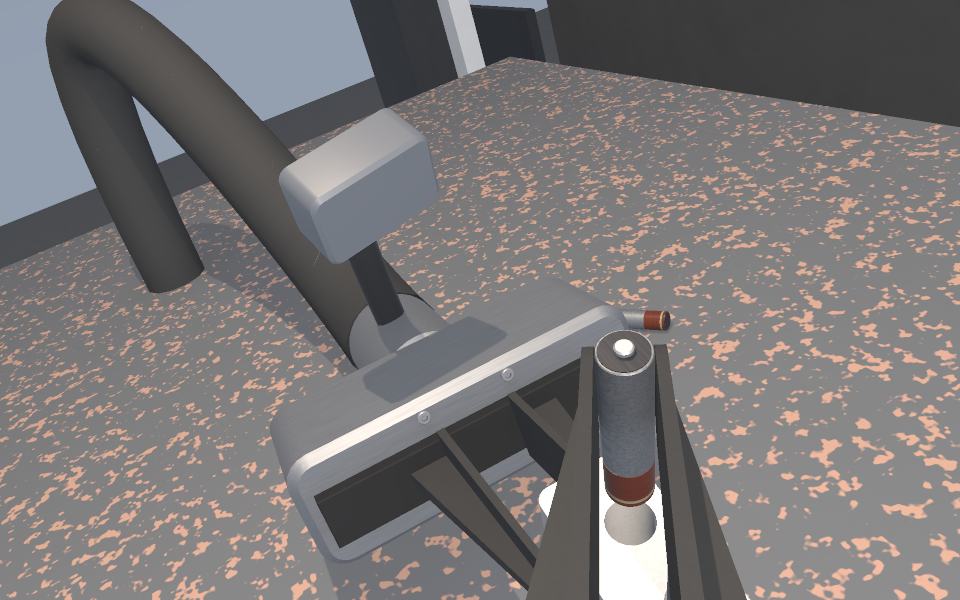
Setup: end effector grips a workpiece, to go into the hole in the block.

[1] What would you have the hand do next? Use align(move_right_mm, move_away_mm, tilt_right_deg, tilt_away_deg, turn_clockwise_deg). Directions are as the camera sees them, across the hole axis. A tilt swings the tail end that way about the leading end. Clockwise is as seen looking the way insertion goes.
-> align(-0.2, -0.1, 0, 0, 0)
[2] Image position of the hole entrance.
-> (630, 521)
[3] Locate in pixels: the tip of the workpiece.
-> (629, 485)
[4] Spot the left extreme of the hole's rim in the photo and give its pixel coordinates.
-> (604, 521)
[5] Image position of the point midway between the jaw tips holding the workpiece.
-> (624, 371)
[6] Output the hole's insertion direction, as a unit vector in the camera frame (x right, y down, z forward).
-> [0.15, 0.69, 0.71]
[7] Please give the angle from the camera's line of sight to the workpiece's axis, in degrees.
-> 31°
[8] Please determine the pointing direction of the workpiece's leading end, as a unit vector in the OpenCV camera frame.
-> [0.15, 0.69, 0.71]
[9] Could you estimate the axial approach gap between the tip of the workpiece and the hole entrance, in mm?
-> 15.0 mm
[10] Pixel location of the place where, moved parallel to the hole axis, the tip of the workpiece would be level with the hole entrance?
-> (631, 521)
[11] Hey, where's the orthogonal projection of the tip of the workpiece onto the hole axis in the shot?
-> (628, 486)
